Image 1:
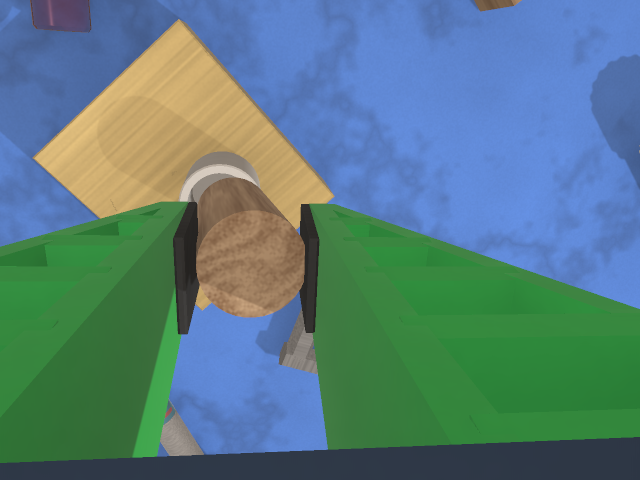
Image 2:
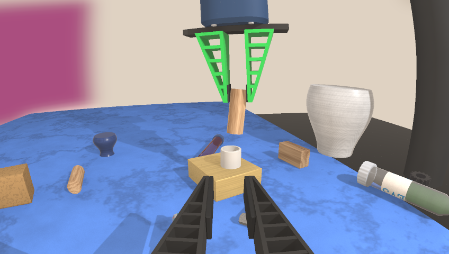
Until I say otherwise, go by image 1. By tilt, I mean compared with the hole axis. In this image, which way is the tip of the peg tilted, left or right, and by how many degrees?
Left, 4 degrees
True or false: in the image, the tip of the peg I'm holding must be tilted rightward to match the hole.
True
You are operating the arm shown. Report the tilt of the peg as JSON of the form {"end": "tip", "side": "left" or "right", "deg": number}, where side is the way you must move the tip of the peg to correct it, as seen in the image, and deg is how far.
{"end": "tip", "side": "right", "deg": 4}
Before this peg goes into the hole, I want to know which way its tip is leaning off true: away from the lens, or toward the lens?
Away from the lens
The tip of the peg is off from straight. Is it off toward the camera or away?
away
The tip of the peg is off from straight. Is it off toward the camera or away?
away
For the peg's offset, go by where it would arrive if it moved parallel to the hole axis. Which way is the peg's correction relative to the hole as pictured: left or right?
Left
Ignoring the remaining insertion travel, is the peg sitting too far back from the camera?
No.
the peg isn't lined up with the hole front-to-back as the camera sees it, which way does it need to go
back, away from the camera
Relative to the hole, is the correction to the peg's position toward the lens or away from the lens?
Away from the lens
